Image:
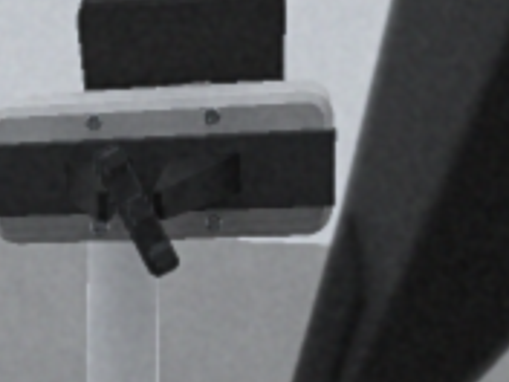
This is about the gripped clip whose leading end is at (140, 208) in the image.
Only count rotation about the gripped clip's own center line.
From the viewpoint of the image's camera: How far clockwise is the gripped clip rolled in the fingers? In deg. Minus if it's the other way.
-27.0
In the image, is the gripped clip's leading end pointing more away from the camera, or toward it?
Toward
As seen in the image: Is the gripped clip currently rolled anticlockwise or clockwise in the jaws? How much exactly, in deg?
27.0° anticlockwise
